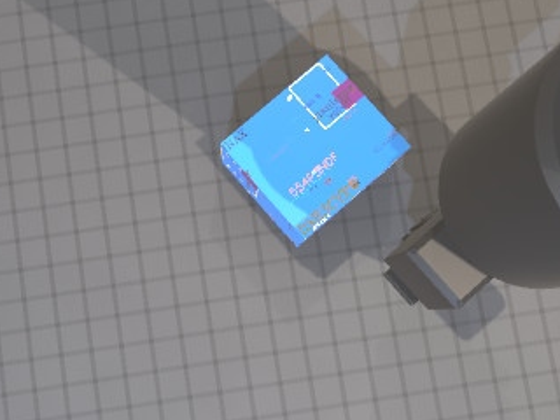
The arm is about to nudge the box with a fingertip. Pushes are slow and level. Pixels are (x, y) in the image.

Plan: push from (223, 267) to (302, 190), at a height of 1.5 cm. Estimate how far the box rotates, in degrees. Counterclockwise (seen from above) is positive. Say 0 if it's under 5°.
7
